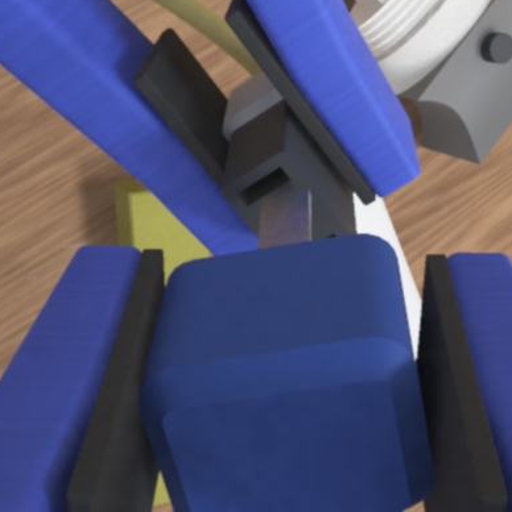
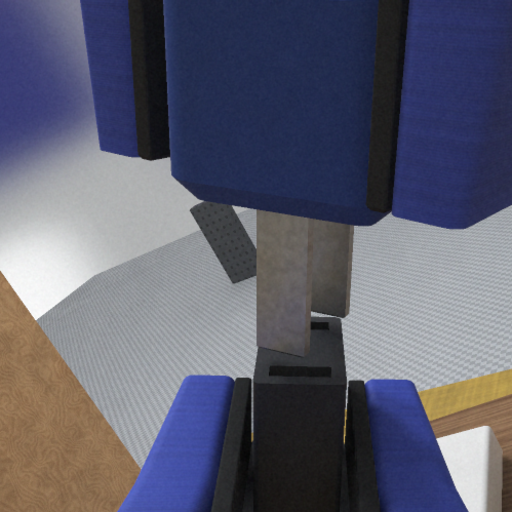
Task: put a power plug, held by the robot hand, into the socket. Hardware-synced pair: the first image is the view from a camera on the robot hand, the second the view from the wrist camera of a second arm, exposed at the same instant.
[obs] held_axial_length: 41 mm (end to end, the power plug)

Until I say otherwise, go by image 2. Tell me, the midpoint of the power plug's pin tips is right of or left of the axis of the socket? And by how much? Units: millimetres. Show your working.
Tip at (305, 331), socket at (301, 346)
Gap along the axis ≈ 1.4 mm
Pushed straight in, it lands at (305, 340)
Its miss has a component of 3.8 px right
Scale that way ≈ 7.92 px/mm
Offset = 3.8 / 7.92 = 0.5 mm
Answer: right, 0.5 mm
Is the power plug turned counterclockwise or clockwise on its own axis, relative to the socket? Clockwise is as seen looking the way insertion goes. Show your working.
Across its tip, its midline runs from (283, 326) to (328, 336)
Matched to the socket, that would run from (280, 330) to (330, 331)
So it's rolled about 25° clockwise
Answer: clockwise
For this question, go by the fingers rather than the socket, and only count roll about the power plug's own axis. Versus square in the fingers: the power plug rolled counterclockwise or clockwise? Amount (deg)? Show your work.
Across its tip, its midline runs from (283, 326) to (328, 336)
Square in the fingers, that would run from (285, 324) to (325, 338)
So it's rolled about 12° counterclockwise
Answer: counterclockwise, 12°
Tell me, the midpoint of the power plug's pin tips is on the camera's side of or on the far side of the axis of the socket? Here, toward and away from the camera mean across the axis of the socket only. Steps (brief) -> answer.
Image 2: tip at (305, 331), socket at (301, 346)
Image 1: tip at (295, 236), socket at (291, 220)
Let g be the gap along the axis, d the offset away from image 2's camera, and s the offset to the right in image 2
s ≈ 0.5 mm
In image 2 it looks 2.0 mm out along the axis: 0.89 g + 0.45 d = 2.0
In image 1 it looks 0.7 mm across the axis (right is positive): 0.6 d - 0.8 s = 0.7
Solving: g = 1.3 mm, d = 1.8 mm
Answer: far side
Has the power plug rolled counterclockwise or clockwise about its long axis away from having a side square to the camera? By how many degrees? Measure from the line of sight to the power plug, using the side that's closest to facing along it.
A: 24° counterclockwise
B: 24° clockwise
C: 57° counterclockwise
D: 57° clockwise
B
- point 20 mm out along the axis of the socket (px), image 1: (288, 306)
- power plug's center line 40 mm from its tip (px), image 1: (290, 451)
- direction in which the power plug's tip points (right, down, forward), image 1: [-0.03, -0.42, 0.91]
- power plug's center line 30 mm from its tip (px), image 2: (312, 86)
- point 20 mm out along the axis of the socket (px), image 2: (305, 190)
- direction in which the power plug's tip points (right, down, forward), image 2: [-0.05, 0.92, 0.38]
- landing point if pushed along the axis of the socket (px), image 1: (295, 231)
